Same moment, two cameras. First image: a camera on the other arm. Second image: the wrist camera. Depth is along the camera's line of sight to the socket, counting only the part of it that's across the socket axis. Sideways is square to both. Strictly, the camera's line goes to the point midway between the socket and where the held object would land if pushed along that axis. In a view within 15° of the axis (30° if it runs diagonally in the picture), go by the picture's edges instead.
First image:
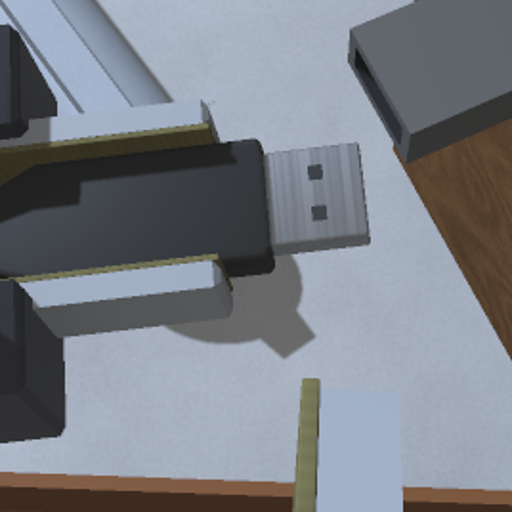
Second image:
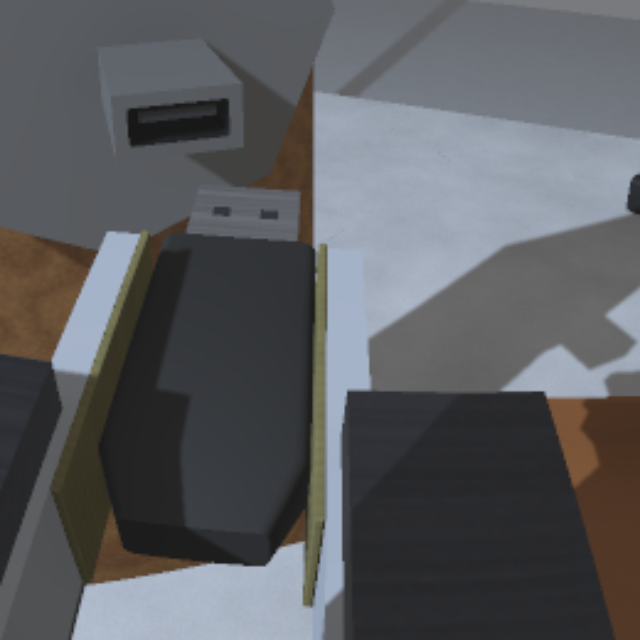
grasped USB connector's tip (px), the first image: (364, 193)
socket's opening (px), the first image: (377, 96)
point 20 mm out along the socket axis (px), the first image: (226, 161)
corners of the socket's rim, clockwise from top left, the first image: (355, 46), (402, 129), (400, 147), (354, 65)
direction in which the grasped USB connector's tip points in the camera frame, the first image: [0.99, -0.12, -0.02]
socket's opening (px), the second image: (179, 122)
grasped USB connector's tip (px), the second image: (249, 202)
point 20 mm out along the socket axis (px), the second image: (215, 191)
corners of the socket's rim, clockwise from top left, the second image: (126, 108), (228, 98), (230, 136), (129, 147)
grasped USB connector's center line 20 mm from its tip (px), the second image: (230, 312)
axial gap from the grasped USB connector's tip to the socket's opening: 4.9 mm
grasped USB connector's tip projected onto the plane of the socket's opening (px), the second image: (239, 186)
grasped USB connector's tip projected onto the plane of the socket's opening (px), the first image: (399, 177)
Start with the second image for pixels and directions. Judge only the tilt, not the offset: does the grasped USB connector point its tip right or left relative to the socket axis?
right
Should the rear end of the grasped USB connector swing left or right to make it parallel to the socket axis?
right
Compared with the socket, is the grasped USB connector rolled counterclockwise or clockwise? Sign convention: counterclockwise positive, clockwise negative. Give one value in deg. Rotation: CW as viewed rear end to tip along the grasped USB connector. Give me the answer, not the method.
-2
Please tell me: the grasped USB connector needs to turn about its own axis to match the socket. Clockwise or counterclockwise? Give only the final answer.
counterclockwise
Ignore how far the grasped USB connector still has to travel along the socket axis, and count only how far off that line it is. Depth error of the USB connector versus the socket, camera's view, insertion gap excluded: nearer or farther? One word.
farther
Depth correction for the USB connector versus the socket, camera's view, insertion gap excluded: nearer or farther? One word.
nearer
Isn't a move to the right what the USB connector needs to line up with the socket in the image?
No
